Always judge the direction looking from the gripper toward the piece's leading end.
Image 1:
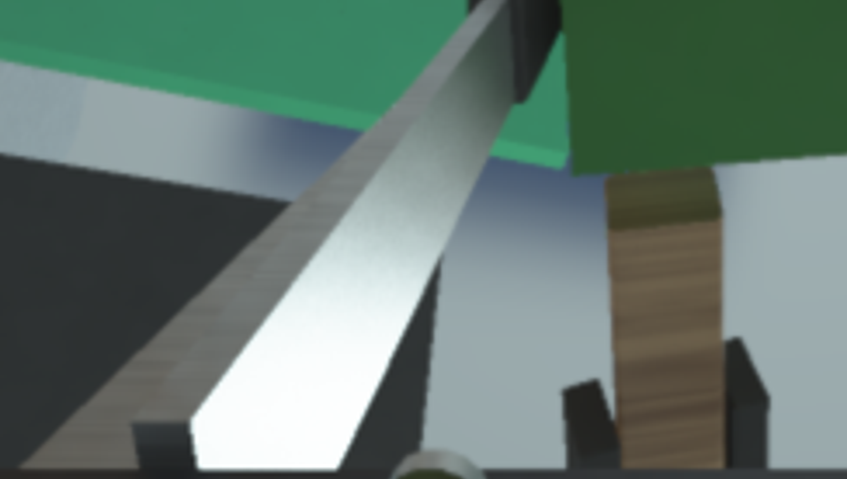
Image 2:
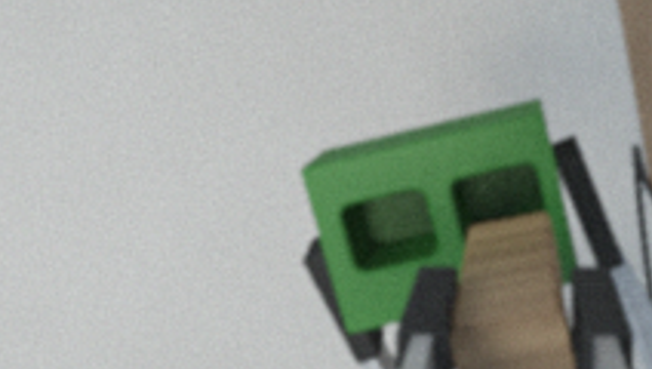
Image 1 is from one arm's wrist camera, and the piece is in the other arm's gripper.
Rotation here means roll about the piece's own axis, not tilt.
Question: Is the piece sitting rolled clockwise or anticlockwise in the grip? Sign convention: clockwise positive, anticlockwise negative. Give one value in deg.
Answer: -12
